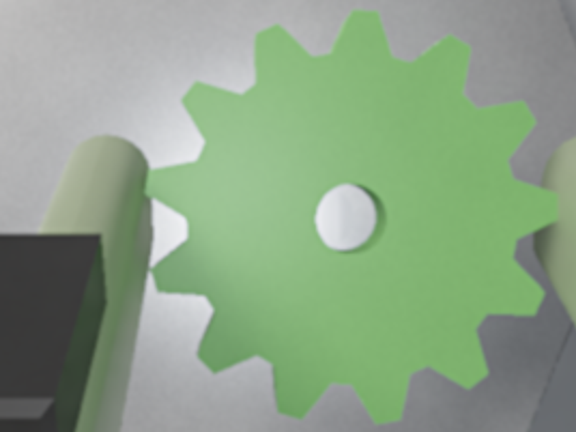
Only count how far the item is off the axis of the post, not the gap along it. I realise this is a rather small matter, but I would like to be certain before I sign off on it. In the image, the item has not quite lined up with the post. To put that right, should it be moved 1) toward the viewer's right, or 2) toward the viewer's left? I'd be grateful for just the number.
2

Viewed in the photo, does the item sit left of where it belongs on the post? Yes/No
No

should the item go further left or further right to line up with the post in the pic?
further left
